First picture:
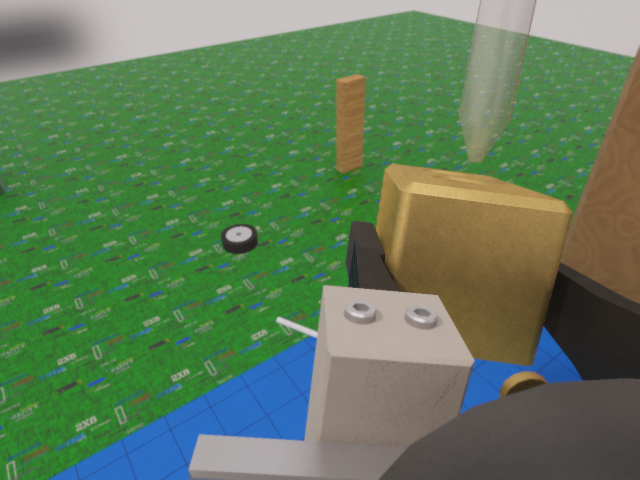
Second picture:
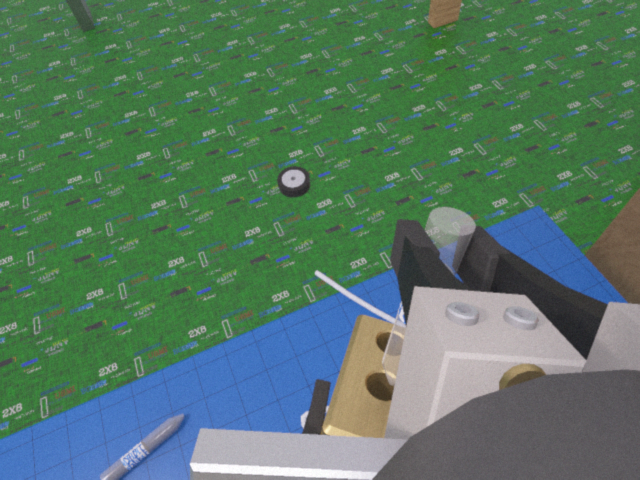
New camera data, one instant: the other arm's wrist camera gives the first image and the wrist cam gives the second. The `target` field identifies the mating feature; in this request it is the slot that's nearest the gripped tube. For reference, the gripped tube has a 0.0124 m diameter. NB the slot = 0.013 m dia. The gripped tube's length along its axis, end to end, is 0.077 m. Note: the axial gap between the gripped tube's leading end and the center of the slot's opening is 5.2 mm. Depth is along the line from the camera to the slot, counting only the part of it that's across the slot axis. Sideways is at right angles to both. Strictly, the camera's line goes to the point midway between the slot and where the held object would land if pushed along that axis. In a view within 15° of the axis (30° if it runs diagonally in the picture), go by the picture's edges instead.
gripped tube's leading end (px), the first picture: (475, 161)
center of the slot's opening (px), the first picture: (459, 179)
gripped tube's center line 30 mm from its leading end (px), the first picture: (500, 34)
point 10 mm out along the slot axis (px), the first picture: (466, 141)
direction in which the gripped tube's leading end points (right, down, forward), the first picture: [-0.10, 0.94, 0.32]
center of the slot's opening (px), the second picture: (383, 384)
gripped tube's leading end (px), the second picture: (392, 381)
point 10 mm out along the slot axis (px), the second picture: (389, 368)
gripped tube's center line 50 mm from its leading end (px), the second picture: (426, 290)
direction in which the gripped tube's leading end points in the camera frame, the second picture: [-0.11, 0.76, 0.64]
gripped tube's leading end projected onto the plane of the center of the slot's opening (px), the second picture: (389, 390)
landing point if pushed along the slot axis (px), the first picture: (471, 181)
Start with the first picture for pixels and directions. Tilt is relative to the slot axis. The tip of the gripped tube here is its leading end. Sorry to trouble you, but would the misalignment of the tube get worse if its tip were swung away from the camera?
Yes
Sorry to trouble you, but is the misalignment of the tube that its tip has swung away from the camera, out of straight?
Yes
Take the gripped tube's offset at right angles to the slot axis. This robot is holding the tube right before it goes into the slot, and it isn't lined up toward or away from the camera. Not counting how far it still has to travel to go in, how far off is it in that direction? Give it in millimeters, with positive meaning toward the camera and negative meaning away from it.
+0.8 mm
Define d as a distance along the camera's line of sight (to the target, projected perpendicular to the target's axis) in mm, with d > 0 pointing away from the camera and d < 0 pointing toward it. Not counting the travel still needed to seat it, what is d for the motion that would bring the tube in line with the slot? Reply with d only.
0.8
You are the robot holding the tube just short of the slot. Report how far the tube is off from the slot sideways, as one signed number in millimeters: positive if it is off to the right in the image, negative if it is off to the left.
+3.0 mm
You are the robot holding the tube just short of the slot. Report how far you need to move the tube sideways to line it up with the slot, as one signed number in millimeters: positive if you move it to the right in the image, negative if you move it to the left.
-3.0 mm
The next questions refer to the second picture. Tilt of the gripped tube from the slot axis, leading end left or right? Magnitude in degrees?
0 degrees
